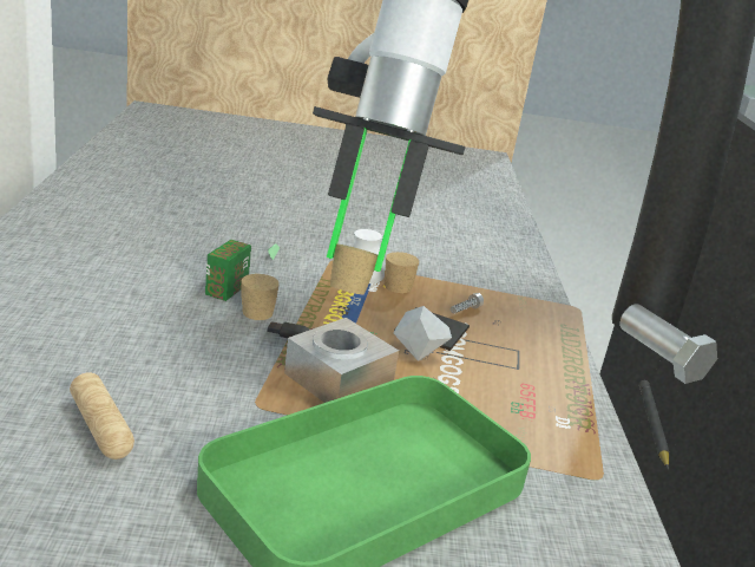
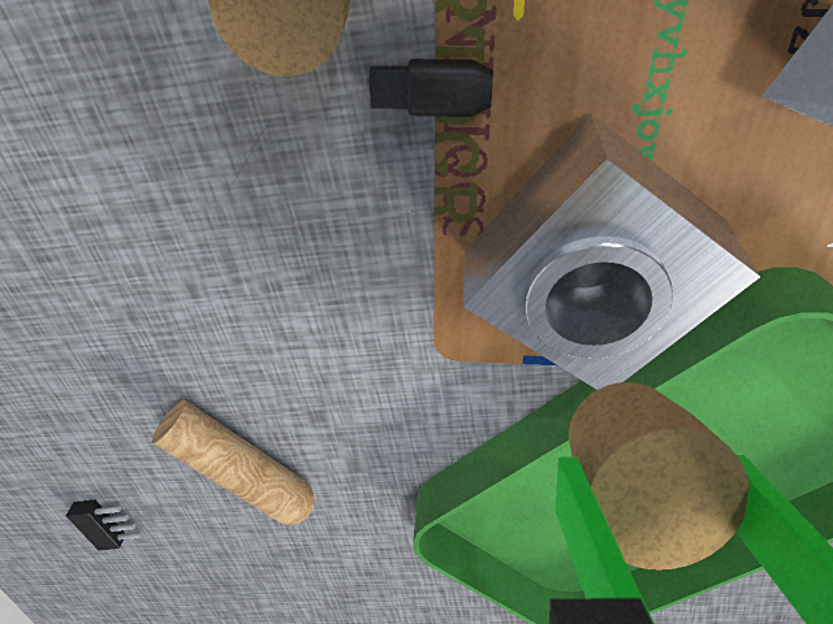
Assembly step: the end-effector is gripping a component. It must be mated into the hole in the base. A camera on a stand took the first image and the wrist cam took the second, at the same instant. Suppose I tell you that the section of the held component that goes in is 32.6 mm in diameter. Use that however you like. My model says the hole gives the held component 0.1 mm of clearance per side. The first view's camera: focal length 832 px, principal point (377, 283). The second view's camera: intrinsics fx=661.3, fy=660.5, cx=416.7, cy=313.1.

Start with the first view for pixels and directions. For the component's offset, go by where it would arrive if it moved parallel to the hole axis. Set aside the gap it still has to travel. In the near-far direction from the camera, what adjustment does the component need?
Move it farther from the camera.
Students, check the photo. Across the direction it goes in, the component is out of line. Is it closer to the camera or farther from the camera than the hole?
Closer
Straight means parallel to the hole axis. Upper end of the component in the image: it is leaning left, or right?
right
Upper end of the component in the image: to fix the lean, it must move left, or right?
left
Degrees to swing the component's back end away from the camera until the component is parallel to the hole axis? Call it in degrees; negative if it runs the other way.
-20
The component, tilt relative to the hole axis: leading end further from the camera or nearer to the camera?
Nearer
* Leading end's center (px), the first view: (347, 289)
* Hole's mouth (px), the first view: (340, 339)
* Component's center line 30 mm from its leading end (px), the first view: (357, 252)
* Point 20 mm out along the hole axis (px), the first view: (343, 318)
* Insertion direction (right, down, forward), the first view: [-0.14, 0.89, 0.44]
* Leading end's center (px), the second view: (622, 431)
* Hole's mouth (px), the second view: (598, 305)
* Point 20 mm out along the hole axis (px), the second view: (607, 347)
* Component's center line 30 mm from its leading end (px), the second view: (664, 495)
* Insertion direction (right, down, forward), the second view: [0.08, -0.61, 0.79]
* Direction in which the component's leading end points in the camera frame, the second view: [0.00, -0.29, 0.96]
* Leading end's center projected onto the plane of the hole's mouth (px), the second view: (596, 317)
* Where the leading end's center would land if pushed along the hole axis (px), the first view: (339, 342)
